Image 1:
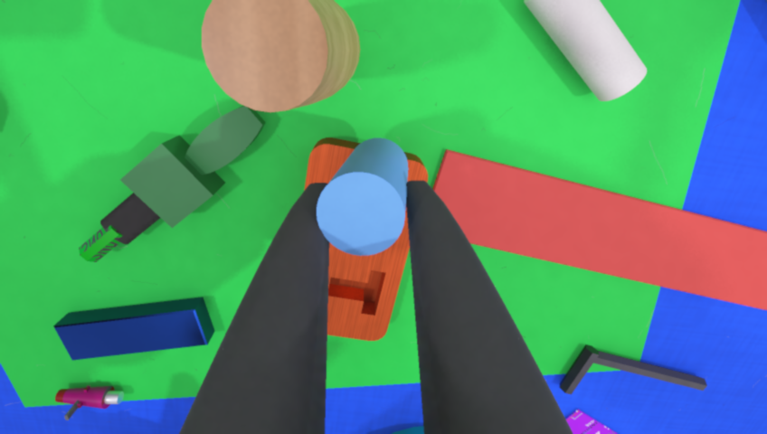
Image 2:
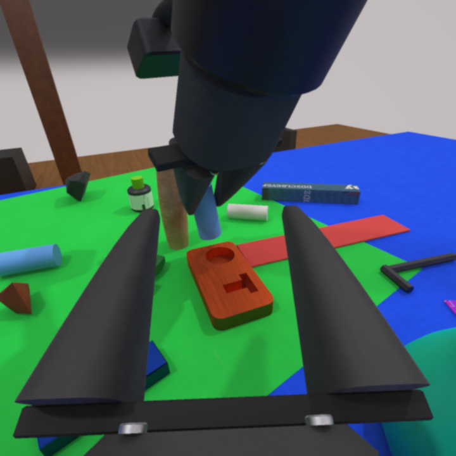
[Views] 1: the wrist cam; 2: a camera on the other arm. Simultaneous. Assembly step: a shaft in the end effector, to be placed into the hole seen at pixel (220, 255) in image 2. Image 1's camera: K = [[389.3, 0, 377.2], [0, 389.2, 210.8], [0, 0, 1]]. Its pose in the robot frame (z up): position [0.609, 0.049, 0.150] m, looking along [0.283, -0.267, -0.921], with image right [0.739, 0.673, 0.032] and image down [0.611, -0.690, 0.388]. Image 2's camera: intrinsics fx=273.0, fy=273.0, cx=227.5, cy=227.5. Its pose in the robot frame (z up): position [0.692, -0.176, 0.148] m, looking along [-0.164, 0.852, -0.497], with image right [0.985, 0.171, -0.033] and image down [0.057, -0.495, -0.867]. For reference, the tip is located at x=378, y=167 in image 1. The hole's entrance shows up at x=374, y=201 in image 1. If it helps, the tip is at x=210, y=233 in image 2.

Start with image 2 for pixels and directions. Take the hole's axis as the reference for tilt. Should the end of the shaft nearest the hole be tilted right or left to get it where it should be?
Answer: left
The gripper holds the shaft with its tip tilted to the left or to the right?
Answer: The tip is tilted to the right.
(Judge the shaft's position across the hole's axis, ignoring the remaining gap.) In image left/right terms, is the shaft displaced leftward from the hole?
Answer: Yes
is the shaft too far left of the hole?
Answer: yes
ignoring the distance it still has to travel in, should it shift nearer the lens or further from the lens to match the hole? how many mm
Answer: nearer the lens, 15 mm
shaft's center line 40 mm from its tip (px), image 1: x=363, y=206
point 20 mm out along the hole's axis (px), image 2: x=218, y=235
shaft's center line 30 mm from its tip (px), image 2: x=203, y=203
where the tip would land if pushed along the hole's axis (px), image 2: x=211, y=245
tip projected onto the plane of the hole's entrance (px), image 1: x=377, y=157
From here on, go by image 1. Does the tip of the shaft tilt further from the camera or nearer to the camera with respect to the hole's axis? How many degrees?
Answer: further, 3.6°
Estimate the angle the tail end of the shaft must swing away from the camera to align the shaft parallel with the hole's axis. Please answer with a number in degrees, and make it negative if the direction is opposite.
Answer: +3.6
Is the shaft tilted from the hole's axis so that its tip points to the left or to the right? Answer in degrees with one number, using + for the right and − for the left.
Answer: +6.7
